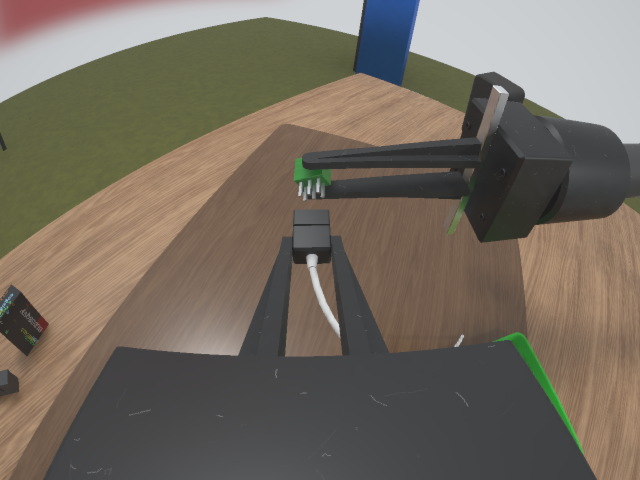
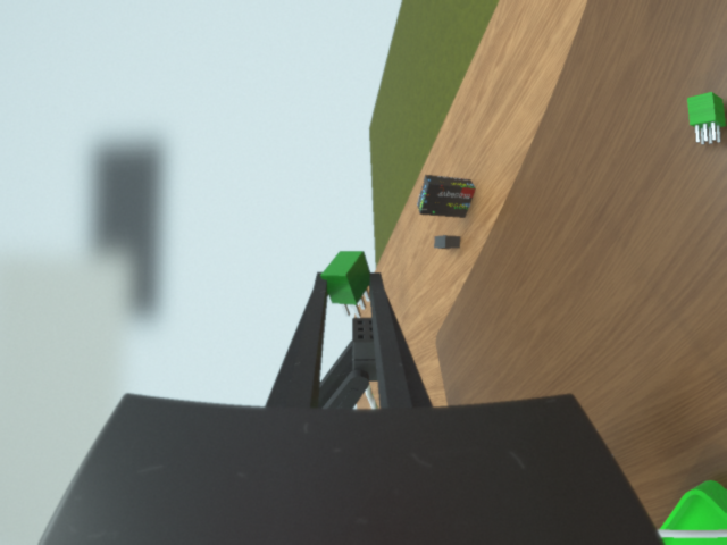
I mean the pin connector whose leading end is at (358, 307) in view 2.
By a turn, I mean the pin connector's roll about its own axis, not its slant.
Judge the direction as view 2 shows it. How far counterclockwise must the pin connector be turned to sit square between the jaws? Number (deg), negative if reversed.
26
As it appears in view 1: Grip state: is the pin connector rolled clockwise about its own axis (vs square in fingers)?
no
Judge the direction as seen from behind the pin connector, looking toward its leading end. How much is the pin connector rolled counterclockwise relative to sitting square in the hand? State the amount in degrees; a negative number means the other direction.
-26
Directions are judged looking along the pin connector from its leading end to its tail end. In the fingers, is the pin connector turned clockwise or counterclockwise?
counterclockwise
